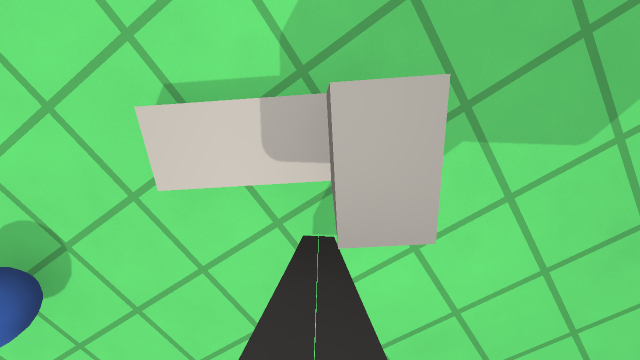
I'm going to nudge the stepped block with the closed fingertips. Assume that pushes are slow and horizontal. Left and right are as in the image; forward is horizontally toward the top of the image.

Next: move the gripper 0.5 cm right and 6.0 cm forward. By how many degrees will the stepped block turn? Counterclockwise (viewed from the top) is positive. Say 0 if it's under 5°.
26
